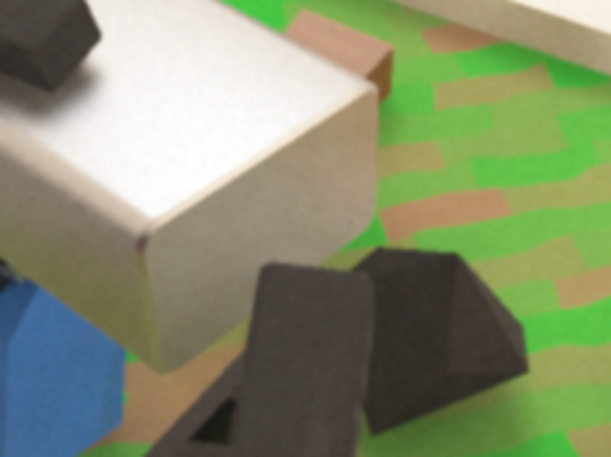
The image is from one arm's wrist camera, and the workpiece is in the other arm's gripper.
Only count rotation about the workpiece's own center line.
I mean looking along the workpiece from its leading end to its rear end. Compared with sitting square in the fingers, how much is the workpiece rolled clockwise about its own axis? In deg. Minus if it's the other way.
15
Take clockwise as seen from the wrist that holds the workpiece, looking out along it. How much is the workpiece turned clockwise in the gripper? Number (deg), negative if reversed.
-15
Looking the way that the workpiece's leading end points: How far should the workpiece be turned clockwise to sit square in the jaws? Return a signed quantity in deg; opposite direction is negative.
15
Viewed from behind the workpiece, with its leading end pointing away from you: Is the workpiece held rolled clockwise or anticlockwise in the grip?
anticlockwise
